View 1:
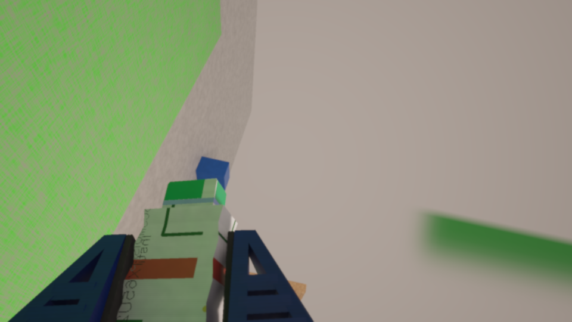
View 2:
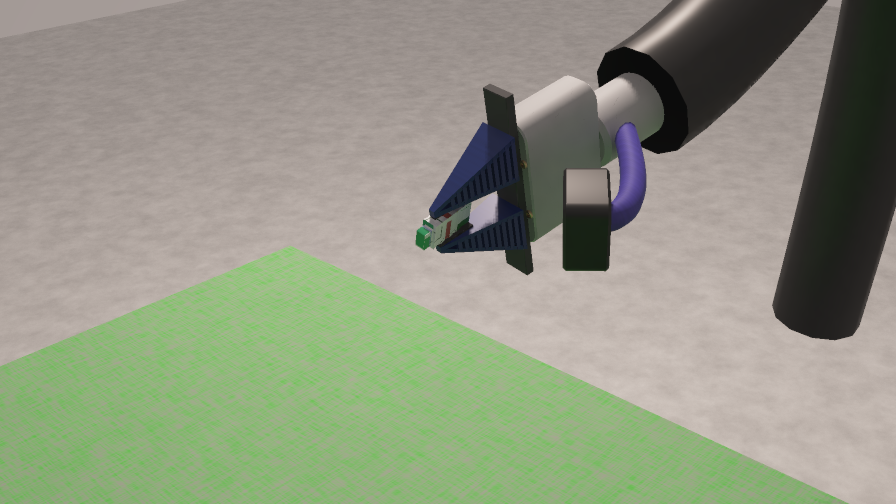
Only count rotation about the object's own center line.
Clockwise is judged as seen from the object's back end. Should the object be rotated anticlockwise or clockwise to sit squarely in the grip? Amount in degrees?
13.5° clockwise
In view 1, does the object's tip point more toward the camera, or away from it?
away
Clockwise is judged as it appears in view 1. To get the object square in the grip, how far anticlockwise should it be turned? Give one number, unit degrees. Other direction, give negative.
-13.5
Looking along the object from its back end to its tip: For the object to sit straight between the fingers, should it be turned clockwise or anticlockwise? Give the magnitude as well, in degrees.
13.5° clockwise
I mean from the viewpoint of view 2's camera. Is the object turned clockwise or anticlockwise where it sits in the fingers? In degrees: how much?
13.5° clockwise
